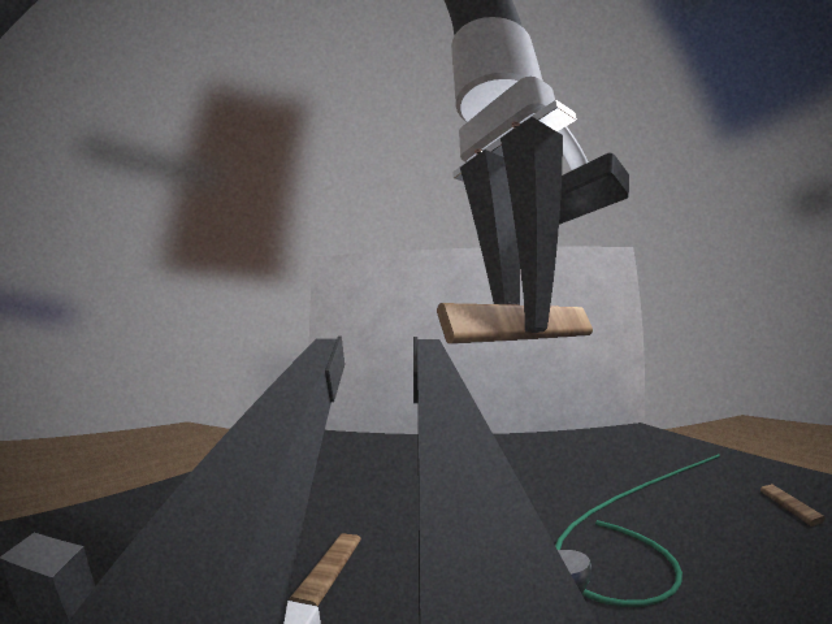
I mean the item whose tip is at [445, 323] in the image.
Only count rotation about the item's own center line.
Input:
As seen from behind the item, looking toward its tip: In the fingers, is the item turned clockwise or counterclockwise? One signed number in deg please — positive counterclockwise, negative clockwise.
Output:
-23.1
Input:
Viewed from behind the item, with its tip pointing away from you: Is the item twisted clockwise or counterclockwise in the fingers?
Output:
clockwise
